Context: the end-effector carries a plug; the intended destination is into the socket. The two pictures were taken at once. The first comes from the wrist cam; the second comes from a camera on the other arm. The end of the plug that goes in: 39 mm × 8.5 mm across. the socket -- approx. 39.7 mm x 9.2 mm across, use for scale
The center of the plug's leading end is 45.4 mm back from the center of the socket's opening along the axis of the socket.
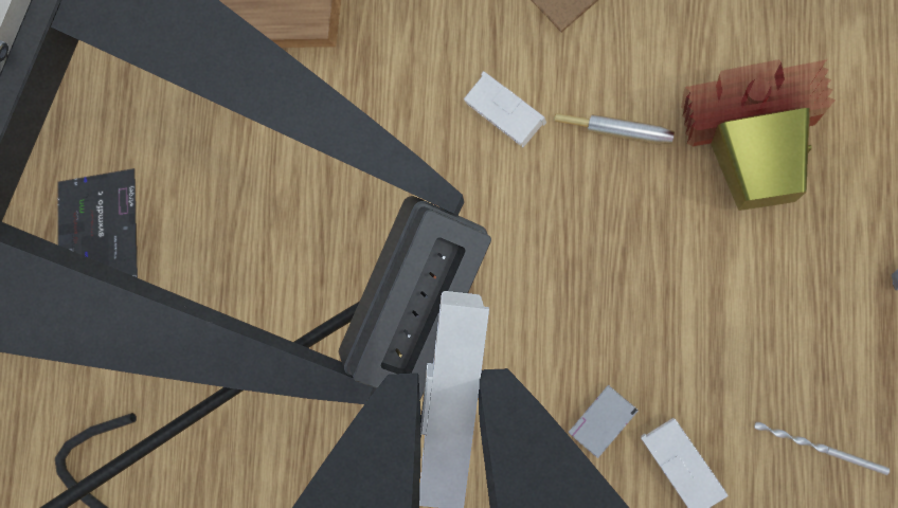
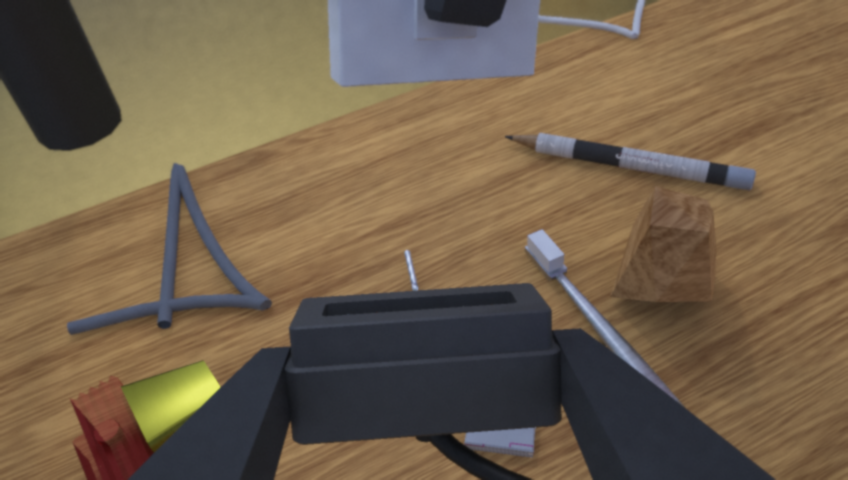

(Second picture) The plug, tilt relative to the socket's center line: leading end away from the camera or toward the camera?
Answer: away
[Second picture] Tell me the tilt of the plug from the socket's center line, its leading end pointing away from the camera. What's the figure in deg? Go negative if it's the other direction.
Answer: 13.4
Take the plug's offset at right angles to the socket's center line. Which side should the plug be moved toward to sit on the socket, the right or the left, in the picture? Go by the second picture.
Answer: left
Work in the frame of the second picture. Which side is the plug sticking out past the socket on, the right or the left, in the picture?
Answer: right
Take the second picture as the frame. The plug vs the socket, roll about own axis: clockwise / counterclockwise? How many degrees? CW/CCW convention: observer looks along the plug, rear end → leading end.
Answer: counterclockwise, 17.7°
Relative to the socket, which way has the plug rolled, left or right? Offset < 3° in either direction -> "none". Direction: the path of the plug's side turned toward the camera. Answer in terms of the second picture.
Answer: right
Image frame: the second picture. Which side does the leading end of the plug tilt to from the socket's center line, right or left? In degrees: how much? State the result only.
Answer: left, 4.2°
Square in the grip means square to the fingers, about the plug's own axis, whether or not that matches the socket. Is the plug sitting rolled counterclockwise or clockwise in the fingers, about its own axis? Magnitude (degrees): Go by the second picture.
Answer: clockwise, 9.4°
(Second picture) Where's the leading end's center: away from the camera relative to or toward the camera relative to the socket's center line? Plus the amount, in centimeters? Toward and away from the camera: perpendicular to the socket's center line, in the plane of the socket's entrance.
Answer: toward, 0.18 cm
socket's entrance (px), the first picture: (423, 308)
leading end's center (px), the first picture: (451, 380)
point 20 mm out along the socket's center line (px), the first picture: (440, 327)
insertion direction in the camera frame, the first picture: [-0.26, -0.17, 0.95]
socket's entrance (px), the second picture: (419, 303)
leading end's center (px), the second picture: (434, 77)
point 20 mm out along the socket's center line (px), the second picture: (413, 208)
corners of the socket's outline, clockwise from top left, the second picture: (325, 303), (510, 290), (517, 303), (321, 316)
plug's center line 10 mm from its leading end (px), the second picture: (436, 22)
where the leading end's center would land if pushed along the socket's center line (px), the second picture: (447, 304)
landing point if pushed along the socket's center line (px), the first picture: (408, 324)
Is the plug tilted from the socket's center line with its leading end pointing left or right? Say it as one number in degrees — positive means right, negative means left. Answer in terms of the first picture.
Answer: 13.8
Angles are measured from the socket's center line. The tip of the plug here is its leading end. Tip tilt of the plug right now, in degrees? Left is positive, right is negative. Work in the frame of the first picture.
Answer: -13.8°
